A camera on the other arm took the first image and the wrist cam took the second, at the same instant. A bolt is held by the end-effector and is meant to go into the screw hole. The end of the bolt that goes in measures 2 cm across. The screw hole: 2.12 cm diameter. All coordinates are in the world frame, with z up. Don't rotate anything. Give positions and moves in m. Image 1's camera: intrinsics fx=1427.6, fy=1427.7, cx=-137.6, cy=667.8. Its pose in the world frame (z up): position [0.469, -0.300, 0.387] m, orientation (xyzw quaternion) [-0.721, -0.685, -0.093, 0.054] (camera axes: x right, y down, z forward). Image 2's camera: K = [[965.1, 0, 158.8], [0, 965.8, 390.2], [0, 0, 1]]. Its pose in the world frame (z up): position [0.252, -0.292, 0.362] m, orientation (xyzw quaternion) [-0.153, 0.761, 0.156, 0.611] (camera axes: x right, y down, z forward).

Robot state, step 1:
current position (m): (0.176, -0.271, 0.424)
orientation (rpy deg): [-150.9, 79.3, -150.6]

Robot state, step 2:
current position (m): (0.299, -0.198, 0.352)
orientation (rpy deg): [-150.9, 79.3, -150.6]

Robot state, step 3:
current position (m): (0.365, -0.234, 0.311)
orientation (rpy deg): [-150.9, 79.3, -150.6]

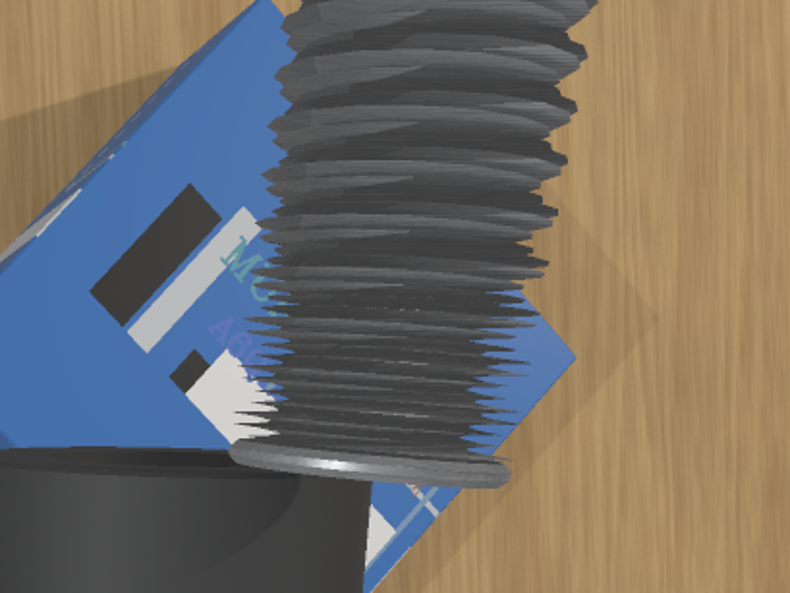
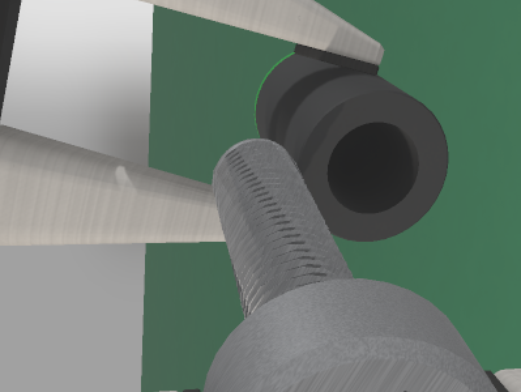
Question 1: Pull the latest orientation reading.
[-150.9, 79.3, -150.6]

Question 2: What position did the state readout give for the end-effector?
(0.365, -0.234, 0.311)

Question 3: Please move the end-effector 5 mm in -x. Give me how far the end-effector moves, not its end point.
(-0.005, 0.000, 0.000)

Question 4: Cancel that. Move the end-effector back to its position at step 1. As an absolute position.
(0.176, -0.271, 0.424)
